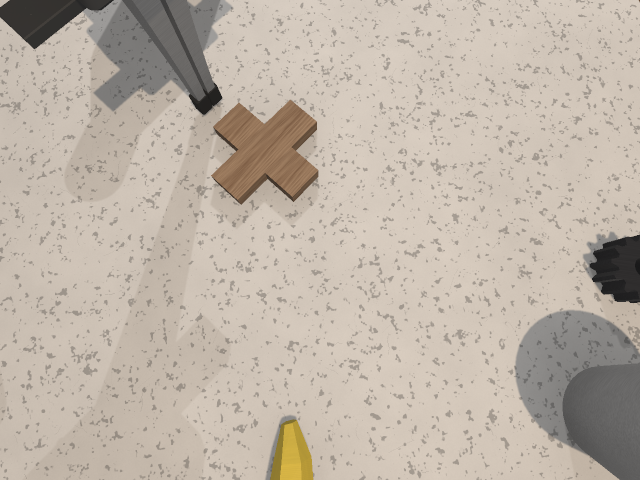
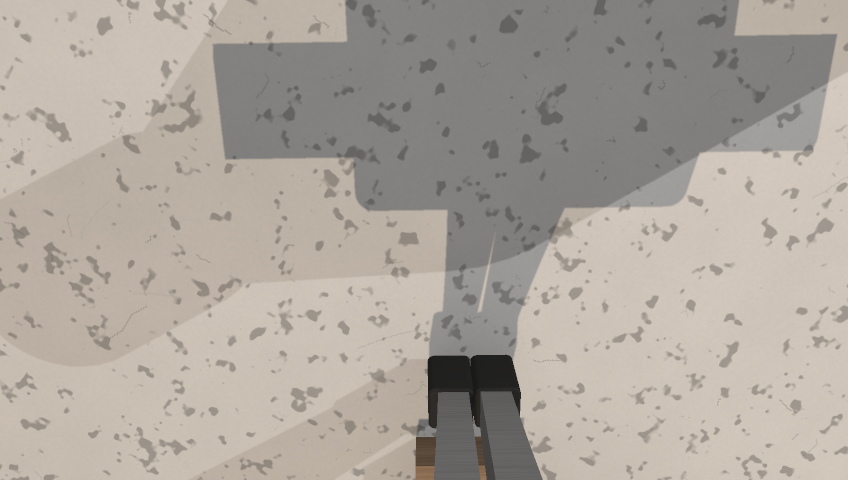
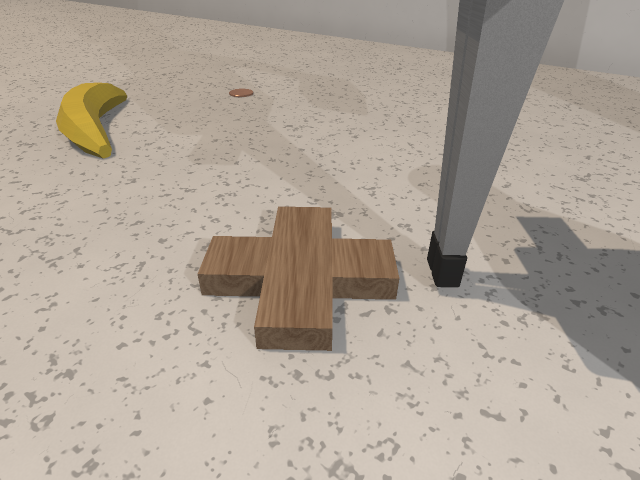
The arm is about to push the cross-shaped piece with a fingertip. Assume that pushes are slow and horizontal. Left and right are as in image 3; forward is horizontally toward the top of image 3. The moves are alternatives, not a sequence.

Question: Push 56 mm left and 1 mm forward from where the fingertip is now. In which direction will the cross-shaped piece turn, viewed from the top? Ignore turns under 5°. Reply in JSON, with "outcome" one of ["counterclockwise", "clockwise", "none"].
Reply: {"outcome": "none"}

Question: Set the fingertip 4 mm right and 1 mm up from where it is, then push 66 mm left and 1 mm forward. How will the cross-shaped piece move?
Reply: It slides along with almost no turn.

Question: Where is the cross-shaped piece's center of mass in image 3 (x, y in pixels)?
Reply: (300, 266)

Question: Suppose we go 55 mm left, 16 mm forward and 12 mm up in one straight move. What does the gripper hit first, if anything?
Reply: The cross-shaped piece

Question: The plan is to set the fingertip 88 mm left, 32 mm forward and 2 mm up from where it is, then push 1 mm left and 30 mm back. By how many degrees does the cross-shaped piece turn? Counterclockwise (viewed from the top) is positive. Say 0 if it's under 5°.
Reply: 25

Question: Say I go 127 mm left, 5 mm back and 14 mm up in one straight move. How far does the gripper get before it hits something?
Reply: About 16 mm
